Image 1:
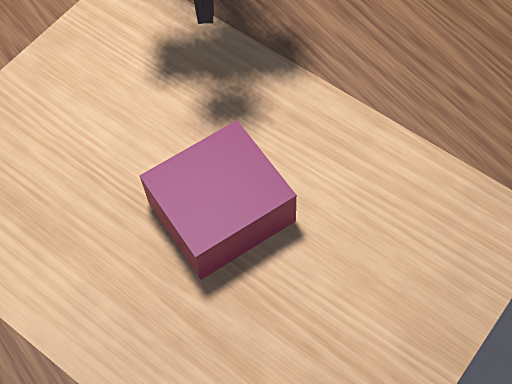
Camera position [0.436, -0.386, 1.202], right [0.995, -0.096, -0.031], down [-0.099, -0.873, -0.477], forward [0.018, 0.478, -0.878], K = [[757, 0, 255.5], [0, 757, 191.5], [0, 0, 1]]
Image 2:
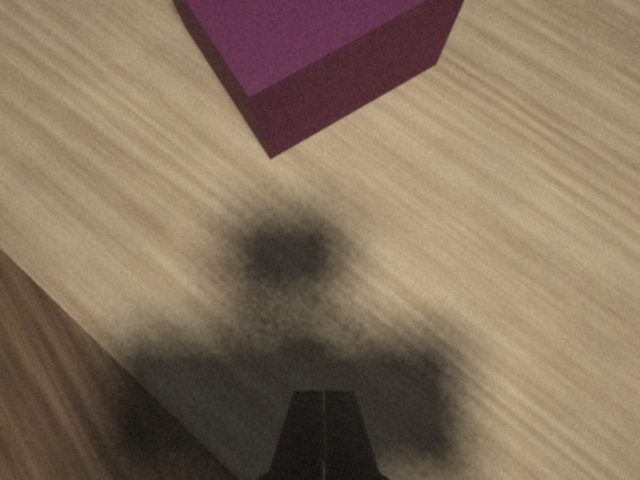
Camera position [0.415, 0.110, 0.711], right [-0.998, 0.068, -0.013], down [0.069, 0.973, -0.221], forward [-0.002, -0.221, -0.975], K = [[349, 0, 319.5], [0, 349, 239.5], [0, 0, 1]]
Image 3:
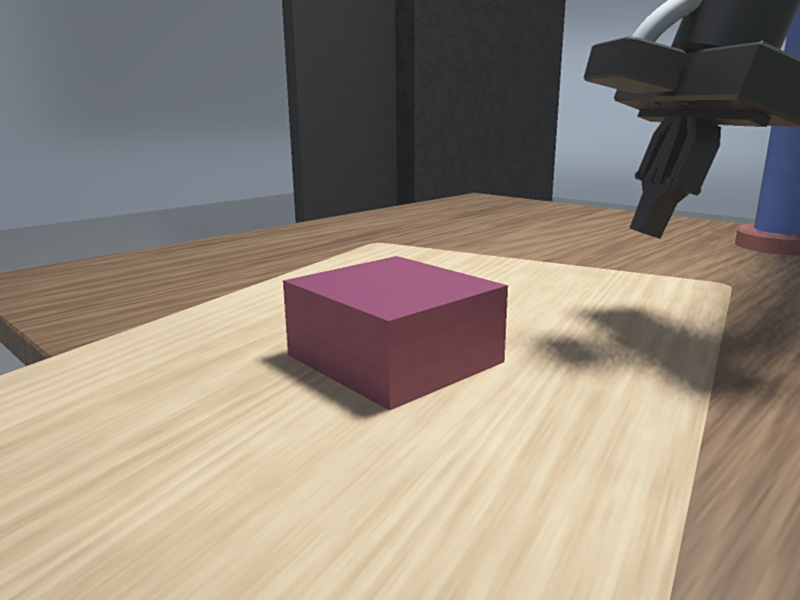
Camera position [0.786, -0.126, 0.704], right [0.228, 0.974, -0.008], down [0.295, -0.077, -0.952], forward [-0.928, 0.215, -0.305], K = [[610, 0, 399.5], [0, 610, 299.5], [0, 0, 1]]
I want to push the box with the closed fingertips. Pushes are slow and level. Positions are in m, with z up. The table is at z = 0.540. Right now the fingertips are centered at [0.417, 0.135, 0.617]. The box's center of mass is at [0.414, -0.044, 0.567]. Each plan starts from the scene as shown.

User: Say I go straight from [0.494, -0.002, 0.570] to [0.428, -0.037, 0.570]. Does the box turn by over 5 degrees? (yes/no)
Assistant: no

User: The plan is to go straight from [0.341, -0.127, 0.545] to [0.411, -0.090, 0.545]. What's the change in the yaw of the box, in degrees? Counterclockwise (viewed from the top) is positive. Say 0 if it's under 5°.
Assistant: 32

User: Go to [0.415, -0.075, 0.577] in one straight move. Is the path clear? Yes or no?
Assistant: No
